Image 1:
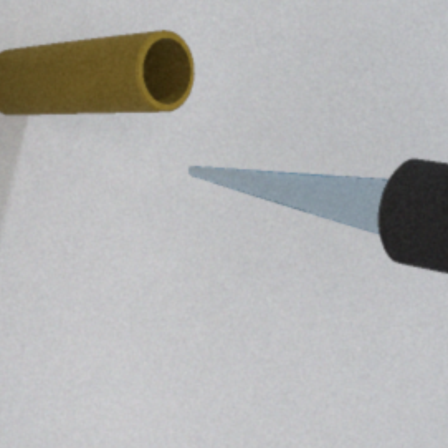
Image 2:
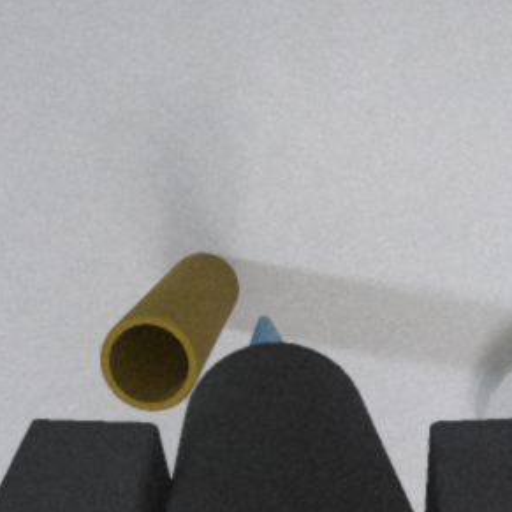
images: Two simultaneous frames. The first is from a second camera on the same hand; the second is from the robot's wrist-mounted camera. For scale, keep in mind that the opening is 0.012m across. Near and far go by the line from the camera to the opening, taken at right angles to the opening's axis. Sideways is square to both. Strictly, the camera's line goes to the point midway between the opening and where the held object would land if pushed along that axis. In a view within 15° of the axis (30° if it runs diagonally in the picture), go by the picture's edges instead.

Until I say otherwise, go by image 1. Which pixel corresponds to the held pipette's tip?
[191, 170]

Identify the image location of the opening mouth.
[167, 71]

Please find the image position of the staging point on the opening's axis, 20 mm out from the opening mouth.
[244, 66]

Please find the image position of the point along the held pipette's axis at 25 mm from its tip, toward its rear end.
[293, 190]

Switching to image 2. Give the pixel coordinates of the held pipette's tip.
[264, 322]

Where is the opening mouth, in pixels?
[148, 364]

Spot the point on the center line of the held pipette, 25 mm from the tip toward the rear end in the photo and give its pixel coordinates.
[268, 366]

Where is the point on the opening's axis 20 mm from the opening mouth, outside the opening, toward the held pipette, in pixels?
[117, 407]

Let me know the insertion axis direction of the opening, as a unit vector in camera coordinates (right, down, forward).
[-0.03, -0.11, 0.99]

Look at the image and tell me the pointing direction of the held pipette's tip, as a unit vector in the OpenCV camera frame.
[-0.13, -0.08, 0.99]

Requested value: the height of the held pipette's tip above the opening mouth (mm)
2.2

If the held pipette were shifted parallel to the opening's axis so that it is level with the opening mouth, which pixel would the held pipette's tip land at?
[265, 318]

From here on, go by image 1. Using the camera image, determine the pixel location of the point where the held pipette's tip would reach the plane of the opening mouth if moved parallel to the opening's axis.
[183, 170]

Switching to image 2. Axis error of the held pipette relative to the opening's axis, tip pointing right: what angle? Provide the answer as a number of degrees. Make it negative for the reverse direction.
-4

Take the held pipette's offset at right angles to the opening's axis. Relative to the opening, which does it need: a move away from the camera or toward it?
away

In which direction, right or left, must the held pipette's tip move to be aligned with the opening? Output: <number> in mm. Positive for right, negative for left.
-11.6

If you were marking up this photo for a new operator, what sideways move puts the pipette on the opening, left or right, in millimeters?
Left, 11.6 mm

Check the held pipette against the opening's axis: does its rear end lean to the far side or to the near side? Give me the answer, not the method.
Near side

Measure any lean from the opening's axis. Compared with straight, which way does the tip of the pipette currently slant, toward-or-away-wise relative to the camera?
Away from the camera

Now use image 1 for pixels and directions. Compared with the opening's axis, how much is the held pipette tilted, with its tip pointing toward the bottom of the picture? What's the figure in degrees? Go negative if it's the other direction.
-6

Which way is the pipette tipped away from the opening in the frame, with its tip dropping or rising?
rising
